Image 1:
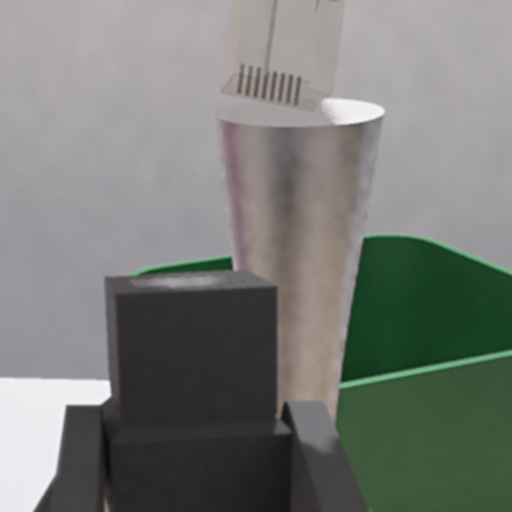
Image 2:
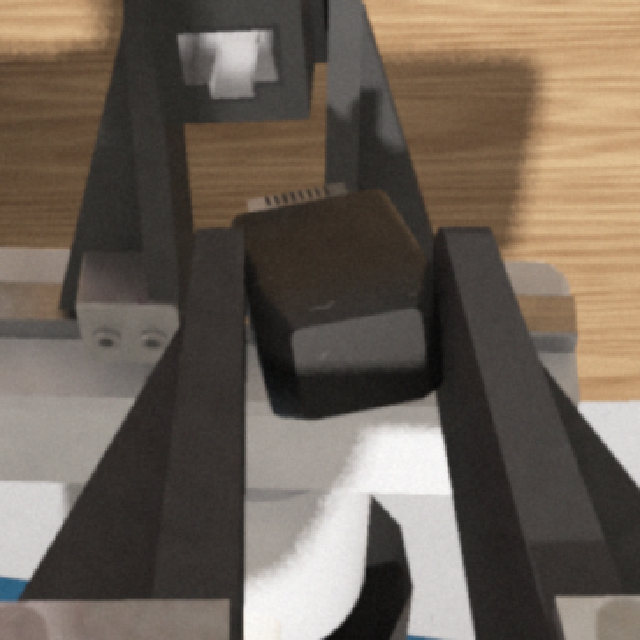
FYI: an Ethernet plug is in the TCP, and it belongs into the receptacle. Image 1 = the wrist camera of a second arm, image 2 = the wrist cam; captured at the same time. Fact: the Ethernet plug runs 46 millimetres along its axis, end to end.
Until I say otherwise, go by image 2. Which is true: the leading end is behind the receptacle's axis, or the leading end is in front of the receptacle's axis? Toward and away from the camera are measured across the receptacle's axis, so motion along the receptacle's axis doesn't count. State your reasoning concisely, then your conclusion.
Image 2: leading end at (298,216), receptacle at (228,57)
Image 1: leading end at (275,94), receptacle at (185,280)
Let g be the gap along the axis, d the offset away from image 2's camera, and s the offset to the right in image 2
s ≈ 11.5 mm
In image 2 it looks 16.7 mm out along the axis: 0.48 g + 0.88 d - 0.06 s = 16.7
In image 1 it looks 20.7 mm out along the axis: 0.99 g - 0.11 d - 0.01 s = 20.7
Solving: g = 21.9 mm, d = 7.8 mm
So: Behind
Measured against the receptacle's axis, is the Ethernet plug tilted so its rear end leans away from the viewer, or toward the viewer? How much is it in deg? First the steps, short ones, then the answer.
Leading end at (298,216)
30 mm back along its center line: (336,304)
If it were straight, that would be at (283,378)
The difference has a component of 69.9 px toward the viewer
At about 7.61 px/mm, that's 69.9 / 7.61 = 9.2 mm
Its rear end leans asin(9.2 / 30) = 18° that way, so its leading end points away from the viewer
So: Toward, 18 degrees
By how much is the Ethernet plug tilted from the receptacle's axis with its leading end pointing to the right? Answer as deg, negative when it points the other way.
-8
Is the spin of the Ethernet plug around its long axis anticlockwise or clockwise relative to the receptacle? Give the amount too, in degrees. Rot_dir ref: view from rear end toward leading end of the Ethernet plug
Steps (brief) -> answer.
Across its leading end, its midline runs from (251,225) to (346,207)
Matched to the receptacle, that would run from (251,222) to (346,210)
So it's rolled about 4° anticlockwise
So: Anticlockwise, 4 degrees
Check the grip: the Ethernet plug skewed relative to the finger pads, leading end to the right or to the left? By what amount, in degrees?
Left, 6 degrees
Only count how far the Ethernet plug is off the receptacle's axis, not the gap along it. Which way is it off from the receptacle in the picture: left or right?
Right
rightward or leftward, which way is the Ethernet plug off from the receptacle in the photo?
rightward
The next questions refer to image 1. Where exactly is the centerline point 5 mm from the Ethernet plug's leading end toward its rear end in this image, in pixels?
(280,51)
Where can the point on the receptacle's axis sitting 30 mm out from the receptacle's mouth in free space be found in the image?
(178,30)
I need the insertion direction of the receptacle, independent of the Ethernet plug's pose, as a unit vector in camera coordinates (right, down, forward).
[0.04, 0.96, 0.27]
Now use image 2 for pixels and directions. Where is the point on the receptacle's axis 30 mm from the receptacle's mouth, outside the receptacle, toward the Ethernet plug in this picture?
(203,184)
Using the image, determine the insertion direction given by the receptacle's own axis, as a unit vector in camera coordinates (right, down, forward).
[0.06, -0.61, 0.79]
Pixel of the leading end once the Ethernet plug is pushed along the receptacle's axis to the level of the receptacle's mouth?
(307,123)
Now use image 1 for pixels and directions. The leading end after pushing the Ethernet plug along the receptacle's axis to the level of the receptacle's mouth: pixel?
(276,286)
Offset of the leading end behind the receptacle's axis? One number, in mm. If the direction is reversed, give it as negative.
-8.4
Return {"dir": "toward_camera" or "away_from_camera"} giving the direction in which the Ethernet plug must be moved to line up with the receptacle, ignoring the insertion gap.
{"dir": "away_from_camera"}
